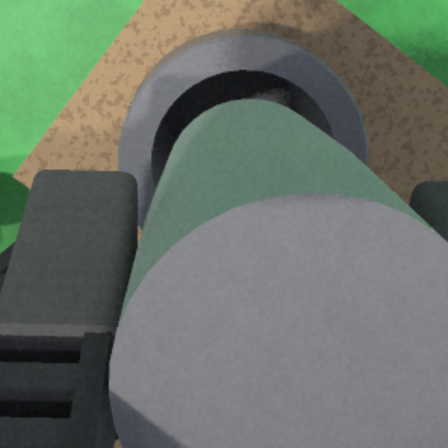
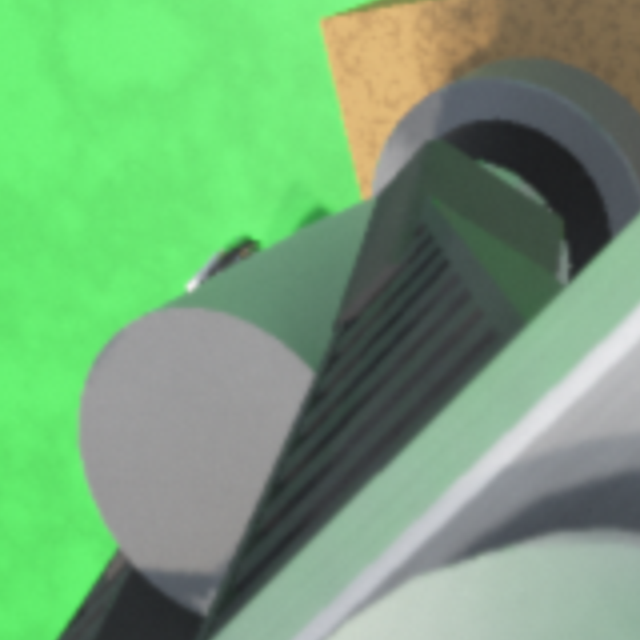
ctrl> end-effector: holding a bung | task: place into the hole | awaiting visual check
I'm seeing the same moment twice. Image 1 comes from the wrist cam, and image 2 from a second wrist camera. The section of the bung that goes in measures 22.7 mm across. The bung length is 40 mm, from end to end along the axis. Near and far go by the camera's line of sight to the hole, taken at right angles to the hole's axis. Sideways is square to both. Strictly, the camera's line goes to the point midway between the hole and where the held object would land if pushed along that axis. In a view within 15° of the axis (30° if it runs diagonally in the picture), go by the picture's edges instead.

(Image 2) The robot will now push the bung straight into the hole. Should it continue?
Yes. It's lined up and straight, so push it straight in.
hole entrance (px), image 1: [244, 161]
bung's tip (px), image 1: [248, 180]
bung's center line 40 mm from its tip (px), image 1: [307, 382]
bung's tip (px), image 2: [477, 256]
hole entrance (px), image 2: [505, 229]
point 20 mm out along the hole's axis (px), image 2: [407, 308]
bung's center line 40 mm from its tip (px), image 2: [217, 469]
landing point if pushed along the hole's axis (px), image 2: [507, 231]
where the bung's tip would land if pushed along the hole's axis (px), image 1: [244, 164]
